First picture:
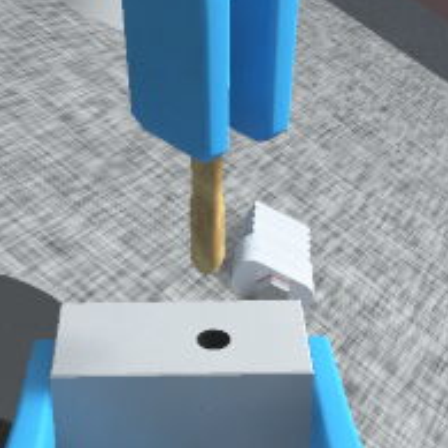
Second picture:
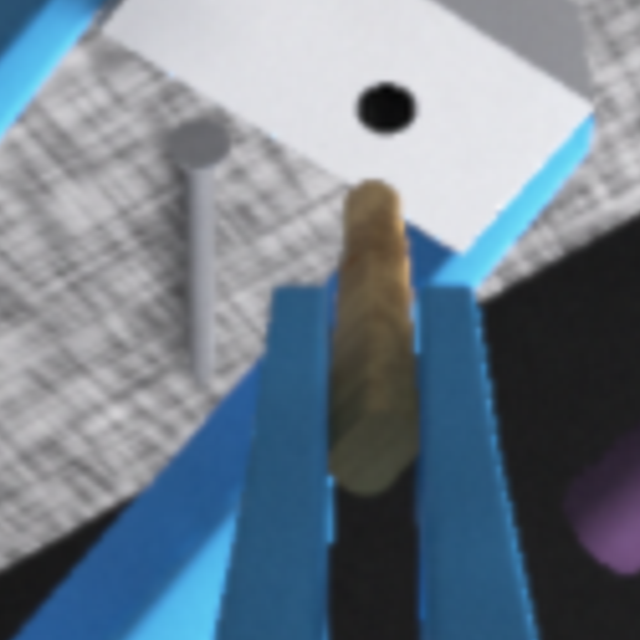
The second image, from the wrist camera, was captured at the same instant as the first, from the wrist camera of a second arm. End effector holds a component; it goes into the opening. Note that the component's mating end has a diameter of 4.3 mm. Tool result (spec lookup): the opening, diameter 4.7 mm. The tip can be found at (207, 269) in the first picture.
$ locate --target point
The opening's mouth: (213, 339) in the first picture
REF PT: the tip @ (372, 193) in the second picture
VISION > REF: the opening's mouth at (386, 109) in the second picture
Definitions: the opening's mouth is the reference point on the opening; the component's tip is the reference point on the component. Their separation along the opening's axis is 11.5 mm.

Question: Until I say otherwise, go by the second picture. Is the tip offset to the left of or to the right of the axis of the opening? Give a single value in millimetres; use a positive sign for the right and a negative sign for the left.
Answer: -1.1
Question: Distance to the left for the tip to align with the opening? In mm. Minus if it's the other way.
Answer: -1.1
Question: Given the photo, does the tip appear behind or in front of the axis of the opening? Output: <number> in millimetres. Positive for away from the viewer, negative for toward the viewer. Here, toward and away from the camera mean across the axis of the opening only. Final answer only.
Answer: 0.0
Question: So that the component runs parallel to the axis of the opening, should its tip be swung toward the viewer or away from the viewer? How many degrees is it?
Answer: 0°
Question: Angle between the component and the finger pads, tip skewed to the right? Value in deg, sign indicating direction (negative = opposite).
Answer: 0
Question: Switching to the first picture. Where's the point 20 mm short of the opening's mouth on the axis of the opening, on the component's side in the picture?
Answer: (213, 209)
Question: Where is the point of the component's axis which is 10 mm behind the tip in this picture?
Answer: (206, 201)
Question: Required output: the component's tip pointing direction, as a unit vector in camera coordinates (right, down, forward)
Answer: [0.02, 0.89, 0.45]
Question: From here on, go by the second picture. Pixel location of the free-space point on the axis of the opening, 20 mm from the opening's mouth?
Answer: (388, 261)
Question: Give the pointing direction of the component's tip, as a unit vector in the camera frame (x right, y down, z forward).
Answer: [0.01, -0.46, 0.89]
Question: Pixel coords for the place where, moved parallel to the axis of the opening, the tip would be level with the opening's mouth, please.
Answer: (372, 108)
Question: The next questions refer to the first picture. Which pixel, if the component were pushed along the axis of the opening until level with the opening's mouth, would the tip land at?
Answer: (207, 342)
